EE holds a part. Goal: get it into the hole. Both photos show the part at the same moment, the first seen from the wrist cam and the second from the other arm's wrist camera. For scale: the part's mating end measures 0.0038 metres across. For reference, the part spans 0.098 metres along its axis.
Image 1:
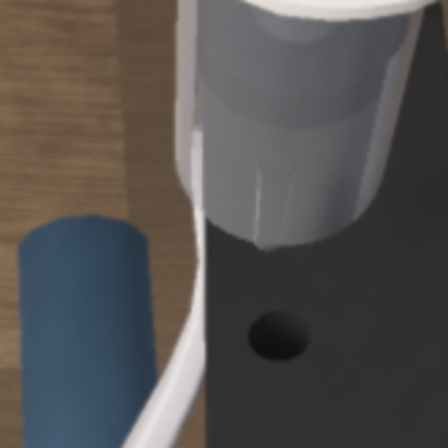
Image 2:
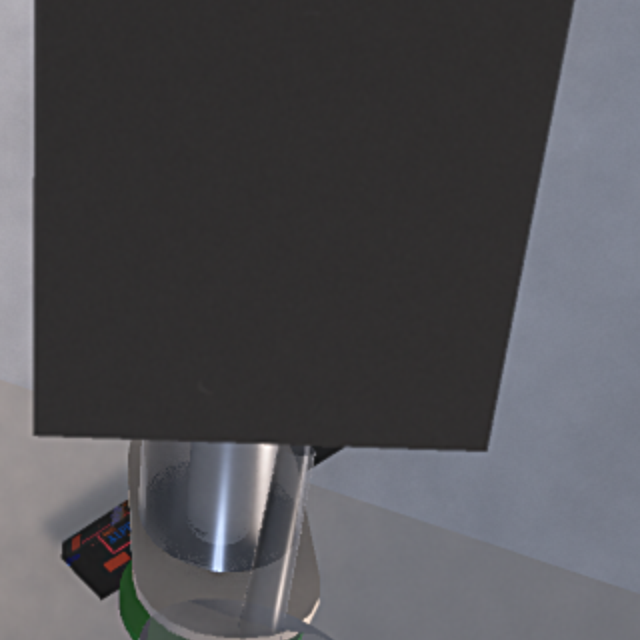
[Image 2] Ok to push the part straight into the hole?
No. Tilt the part's tail end 4° right and 15° to the far side, pivoting on its tip. Move the part 1.9 mm to the near side. Then guide it straight in.
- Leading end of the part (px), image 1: [268, 238]
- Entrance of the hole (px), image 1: [279, 335]
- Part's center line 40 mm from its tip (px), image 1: [291, 57]
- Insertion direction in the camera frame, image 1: [0.22, 0.63, 0.75]
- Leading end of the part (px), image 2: [297, 447]
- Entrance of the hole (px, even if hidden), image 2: [320, 309]
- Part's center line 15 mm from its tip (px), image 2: [265, 603]
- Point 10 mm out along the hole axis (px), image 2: [308, 410]
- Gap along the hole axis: 15.6 mm
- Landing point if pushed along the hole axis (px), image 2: [314, 295]
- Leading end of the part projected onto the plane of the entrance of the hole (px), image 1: [280, 321]

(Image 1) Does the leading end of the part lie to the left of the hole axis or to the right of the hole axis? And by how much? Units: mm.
Right, 0.3 mm

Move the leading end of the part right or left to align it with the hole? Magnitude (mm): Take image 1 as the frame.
Left, 0.3 mm
